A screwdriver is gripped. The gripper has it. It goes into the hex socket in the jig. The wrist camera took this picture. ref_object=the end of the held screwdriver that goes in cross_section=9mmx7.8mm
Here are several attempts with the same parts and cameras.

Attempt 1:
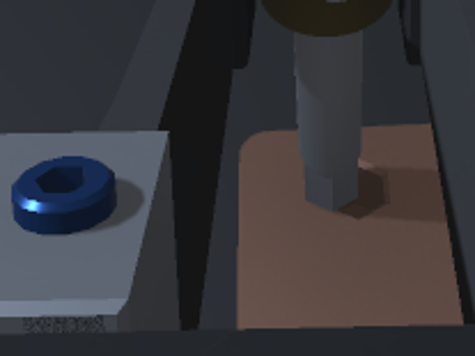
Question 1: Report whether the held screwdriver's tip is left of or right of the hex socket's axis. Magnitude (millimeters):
3.8 mm left
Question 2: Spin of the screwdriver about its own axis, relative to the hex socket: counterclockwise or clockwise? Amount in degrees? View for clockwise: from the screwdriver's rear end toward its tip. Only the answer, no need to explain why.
1° counterclockwise
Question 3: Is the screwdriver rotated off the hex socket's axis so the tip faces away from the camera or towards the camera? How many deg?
0°

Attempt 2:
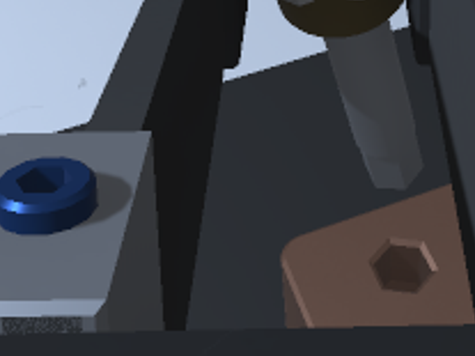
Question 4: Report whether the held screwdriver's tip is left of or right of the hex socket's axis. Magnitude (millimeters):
1.7 mm left
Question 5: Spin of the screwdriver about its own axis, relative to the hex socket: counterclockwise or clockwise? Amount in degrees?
2° clockwise
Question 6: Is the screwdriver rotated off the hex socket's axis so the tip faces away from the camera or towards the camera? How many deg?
7° away

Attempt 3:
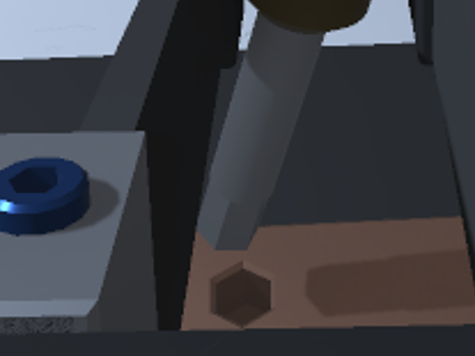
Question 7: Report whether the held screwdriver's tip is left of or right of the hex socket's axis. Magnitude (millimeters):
1.5 mm left
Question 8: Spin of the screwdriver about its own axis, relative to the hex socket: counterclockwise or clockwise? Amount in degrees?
22° clockwise
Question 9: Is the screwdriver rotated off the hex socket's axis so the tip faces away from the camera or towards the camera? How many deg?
8° towards

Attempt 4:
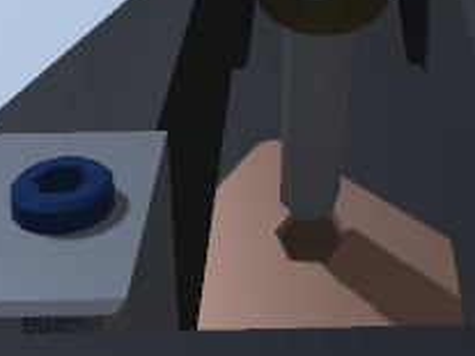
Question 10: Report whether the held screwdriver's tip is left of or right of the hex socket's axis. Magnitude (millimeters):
0.1 mm left
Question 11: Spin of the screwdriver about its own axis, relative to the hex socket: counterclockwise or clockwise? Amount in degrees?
18° counterclockwise
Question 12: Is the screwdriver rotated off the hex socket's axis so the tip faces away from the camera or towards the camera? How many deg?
2° towards

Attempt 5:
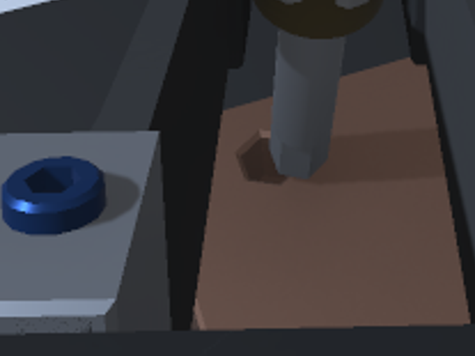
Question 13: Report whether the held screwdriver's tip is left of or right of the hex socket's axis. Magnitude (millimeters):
4.3 mm right
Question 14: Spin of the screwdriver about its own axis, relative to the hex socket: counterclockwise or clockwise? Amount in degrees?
0°
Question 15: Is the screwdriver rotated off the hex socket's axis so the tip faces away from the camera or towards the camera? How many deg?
8° away

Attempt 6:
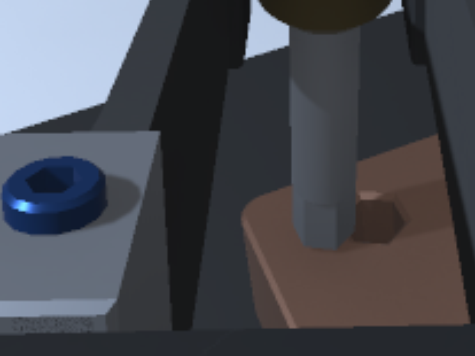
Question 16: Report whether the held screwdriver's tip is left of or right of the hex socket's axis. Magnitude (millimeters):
7.3 mm left
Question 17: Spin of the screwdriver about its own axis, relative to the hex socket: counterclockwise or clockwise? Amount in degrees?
0°

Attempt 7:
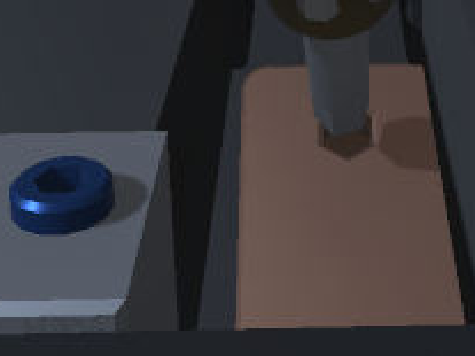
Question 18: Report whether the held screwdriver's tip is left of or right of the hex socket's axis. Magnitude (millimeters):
0.9 mm left
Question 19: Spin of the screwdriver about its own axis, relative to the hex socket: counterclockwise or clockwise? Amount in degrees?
17° clockwise
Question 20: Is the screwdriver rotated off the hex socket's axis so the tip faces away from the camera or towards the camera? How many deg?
0°

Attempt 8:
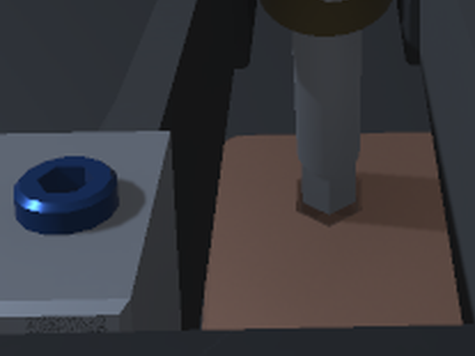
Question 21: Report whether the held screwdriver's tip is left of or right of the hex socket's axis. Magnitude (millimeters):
0.0 mm
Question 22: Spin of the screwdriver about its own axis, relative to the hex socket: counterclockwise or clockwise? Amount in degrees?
0°
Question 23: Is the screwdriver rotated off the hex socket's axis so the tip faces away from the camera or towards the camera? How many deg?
0°
